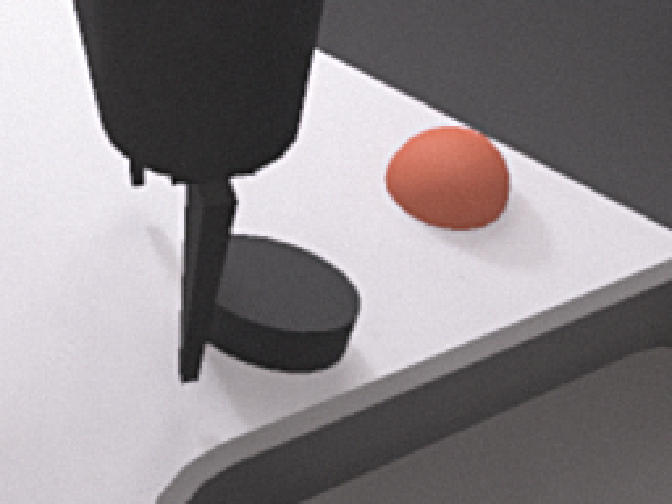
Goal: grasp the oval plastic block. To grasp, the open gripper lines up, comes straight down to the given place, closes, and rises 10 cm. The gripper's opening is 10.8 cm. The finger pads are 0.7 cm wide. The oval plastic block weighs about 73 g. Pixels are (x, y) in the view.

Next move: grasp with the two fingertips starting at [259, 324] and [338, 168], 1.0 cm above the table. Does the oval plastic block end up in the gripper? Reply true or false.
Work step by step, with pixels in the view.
Way in: a finger hits the oval plastic block at [268, 305].
Answer: false
